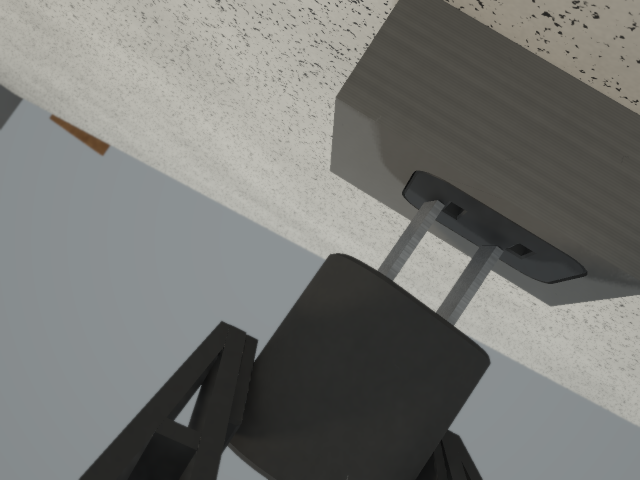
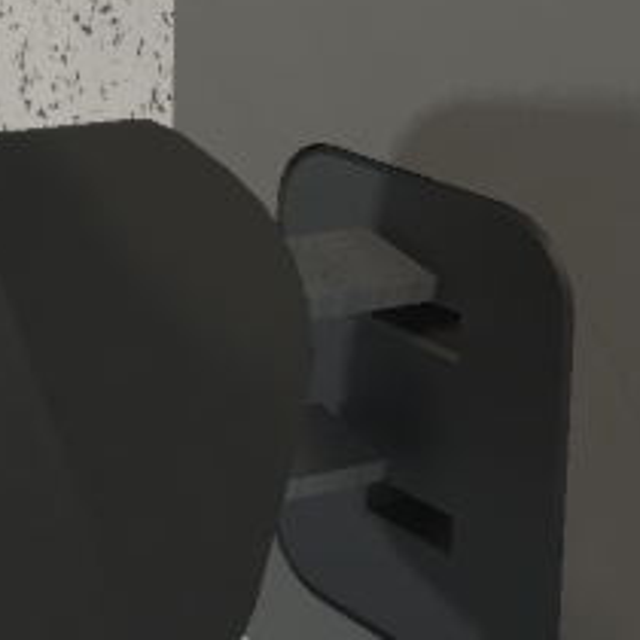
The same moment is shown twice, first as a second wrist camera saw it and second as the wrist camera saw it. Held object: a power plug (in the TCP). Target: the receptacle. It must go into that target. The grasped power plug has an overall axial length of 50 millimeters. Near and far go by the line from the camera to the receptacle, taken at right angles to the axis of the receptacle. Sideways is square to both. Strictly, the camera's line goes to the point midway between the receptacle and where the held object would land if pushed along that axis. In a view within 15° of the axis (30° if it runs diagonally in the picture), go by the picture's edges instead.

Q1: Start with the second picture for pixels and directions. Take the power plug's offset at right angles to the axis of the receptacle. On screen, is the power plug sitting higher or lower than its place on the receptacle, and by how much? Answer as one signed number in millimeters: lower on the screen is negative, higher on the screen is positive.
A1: +4.0 mm
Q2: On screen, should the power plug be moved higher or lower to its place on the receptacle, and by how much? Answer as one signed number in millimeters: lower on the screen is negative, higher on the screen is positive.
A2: -4.0 mm
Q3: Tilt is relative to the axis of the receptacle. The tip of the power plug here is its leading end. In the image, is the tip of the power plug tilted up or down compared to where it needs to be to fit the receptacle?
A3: down
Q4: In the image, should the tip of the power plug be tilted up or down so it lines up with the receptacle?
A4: up
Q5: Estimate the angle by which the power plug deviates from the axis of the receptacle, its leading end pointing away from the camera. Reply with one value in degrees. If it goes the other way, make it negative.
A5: 2
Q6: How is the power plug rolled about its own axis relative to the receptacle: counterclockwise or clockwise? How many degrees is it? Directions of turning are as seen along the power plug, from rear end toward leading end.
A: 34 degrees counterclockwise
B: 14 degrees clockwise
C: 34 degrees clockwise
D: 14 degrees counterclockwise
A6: B
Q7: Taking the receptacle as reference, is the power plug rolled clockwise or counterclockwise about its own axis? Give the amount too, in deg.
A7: clockwise, 14 degrees
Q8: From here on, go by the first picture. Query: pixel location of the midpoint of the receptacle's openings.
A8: [486, 231]
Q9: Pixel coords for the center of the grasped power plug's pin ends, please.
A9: [464, 224]
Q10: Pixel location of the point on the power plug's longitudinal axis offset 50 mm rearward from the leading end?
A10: [292, 478]
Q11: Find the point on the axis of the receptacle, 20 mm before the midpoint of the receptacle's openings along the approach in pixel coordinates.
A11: [424, 334]
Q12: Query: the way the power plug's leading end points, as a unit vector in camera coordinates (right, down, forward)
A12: [0.57, -0.81, 0.13]
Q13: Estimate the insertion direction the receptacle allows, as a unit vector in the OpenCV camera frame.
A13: [0.53, -0.84, 0.12]
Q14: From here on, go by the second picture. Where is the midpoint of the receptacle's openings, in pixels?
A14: [406, 416]
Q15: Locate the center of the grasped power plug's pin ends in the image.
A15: [378, 352]
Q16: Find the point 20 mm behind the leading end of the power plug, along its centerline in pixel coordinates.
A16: [113, 399]
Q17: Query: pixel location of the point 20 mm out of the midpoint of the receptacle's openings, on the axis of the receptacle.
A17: [139, 484]
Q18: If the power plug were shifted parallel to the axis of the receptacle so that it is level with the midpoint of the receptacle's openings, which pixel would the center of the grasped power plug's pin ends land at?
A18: [384, 350]
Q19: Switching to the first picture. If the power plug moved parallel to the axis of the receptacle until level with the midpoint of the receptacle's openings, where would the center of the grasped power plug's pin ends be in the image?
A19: [465, 222]
